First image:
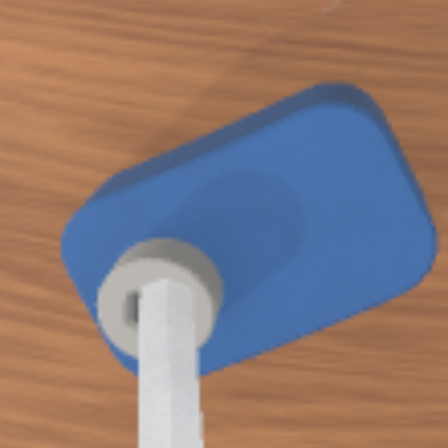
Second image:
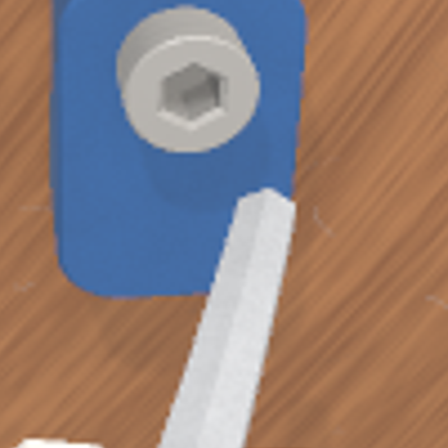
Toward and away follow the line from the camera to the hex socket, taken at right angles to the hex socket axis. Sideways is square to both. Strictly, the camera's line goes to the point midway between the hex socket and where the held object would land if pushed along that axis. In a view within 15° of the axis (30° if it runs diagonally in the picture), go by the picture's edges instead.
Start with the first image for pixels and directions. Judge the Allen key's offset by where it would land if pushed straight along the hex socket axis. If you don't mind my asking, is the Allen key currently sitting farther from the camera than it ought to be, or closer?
closer

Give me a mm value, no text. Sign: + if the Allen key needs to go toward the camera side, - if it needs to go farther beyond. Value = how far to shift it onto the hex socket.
-11.3

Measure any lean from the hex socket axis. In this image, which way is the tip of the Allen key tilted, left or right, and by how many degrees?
Left, 16 degrees

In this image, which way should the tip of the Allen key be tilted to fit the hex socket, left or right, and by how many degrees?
Right, 16 degrees

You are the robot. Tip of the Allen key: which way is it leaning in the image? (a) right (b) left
b

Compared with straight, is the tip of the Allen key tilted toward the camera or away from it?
The tip is tilted 13° toward the camera.

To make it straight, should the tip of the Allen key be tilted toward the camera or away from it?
The tip should be tilted 13° away from the camera.

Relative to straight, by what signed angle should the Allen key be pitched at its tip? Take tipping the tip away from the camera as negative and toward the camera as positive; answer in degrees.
-13°
